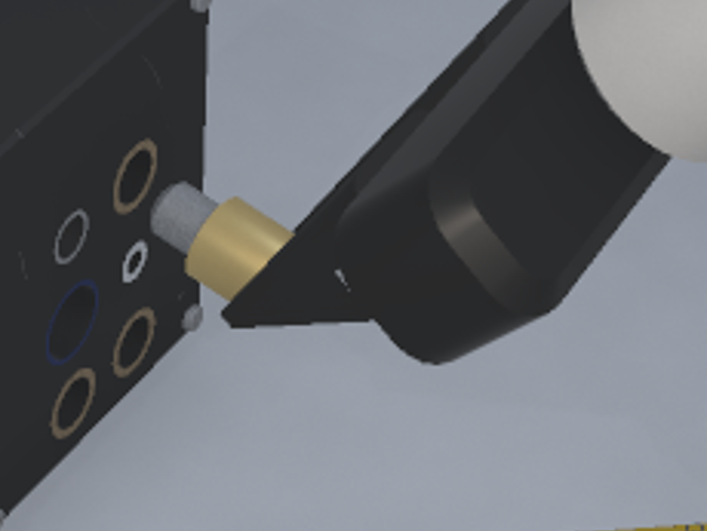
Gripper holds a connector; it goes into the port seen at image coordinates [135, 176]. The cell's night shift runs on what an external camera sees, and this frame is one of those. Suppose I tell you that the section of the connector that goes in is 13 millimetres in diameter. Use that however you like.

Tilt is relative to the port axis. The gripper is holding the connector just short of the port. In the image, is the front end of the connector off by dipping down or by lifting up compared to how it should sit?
up

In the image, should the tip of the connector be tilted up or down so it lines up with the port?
down

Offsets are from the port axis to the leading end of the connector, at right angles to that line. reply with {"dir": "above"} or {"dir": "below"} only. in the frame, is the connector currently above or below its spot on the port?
{"dir": "below"}

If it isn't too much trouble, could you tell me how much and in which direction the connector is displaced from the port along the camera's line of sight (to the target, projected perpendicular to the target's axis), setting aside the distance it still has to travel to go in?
14.0 mm toward the camera
